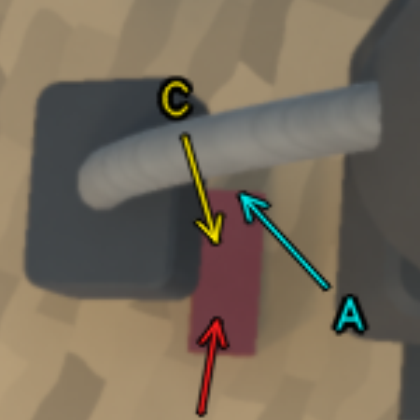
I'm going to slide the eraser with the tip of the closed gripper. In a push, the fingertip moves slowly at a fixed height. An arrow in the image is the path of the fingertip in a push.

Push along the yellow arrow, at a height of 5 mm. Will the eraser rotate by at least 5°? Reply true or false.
false
